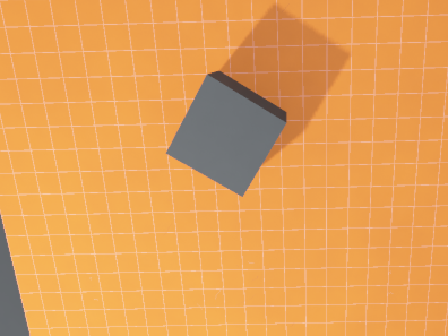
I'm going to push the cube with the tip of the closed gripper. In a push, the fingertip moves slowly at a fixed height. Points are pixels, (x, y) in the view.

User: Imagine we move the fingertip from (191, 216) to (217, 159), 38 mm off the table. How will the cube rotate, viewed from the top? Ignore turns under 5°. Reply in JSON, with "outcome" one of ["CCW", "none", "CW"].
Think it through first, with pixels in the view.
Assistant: In the view, it goes mostly up.
The center of mass is at (230, 131).
The push's line passes through the center of mass.
Pushing up, through the center of mass, slides it with almost no turn.
Answer: {"outcome": "none"}
